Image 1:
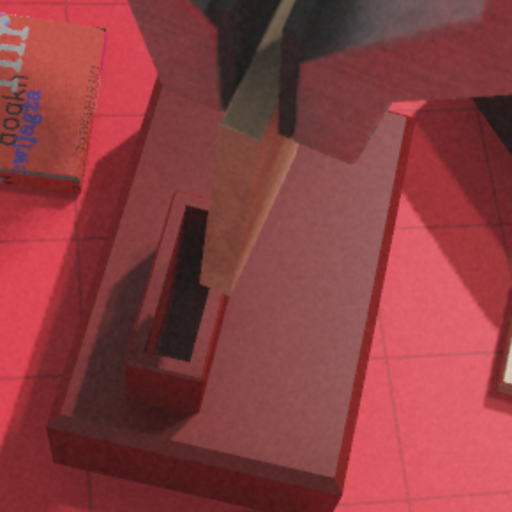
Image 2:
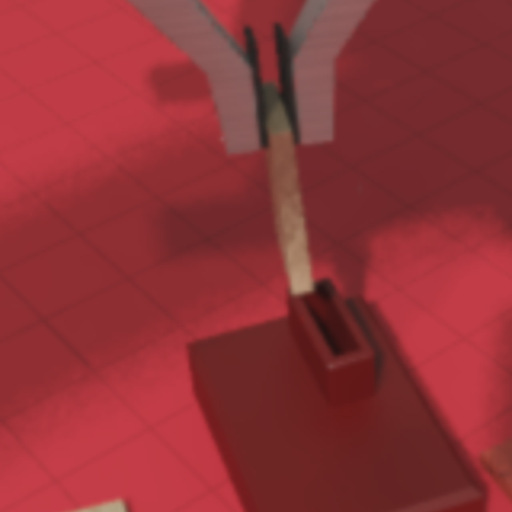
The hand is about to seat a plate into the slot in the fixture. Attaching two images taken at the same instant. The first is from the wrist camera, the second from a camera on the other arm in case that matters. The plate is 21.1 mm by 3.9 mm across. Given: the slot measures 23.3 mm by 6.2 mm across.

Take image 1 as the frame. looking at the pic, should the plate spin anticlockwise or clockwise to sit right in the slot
anticlockwise
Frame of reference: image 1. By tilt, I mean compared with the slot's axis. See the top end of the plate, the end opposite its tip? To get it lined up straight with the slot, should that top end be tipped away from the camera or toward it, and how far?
Away from the camera, 5.2 degrees.
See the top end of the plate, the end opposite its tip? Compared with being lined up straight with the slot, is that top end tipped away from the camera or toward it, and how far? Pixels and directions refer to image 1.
Toward the camera, 5.2 degrees.
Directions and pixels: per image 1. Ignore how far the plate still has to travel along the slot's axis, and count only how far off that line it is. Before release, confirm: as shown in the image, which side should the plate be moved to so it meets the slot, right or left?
Left
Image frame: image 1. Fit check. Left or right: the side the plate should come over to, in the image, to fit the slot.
Left
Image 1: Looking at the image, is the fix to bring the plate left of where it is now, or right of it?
The fix is to bring it left.
